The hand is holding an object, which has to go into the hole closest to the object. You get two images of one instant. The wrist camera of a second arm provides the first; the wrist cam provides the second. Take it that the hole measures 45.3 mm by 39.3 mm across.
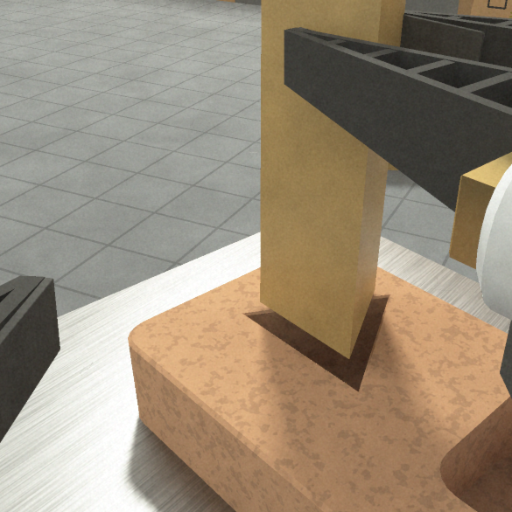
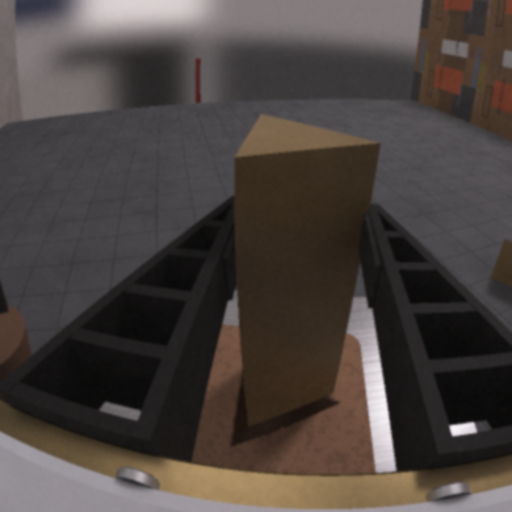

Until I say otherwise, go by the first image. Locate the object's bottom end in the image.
[328, 315]
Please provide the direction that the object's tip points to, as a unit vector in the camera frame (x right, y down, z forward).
[-0.06, 0.86, 0.50]
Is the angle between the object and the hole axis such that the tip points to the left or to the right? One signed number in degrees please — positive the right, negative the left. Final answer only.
-1
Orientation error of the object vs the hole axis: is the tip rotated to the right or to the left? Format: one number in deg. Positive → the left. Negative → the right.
1
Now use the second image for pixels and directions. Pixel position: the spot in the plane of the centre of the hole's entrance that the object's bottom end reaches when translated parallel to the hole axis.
[280, 391]
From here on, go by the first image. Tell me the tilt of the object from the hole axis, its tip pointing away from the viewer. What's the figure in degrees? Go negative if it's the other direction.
-1
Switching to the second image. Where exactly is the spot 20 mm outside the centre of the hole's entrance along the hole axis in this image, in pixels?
[270, 371]
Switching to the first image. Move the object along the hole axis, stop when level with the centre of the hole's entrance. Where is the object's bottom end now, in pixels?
[327, 319]
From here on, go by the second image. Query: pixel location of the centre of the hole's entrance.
[271, 400]
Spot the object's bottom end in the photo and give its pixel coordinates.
[280, 389]
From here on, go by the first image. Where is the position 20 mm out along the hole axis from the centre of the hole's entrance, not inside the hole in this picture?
[334, 271]
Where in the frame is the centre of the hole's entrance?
[331, 329]
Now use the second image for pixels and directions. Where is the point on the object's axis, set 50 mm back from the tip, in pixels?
[283, 300]
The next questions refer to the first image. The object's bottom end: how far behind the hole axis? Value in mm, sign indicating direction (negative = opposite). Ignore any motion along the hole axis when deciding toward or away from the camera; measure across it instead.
5.2
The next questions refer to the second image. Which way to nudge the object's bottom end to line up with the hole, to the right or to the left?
left
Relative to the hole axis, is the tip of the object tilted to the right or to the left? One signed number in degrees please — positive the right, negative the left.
-1
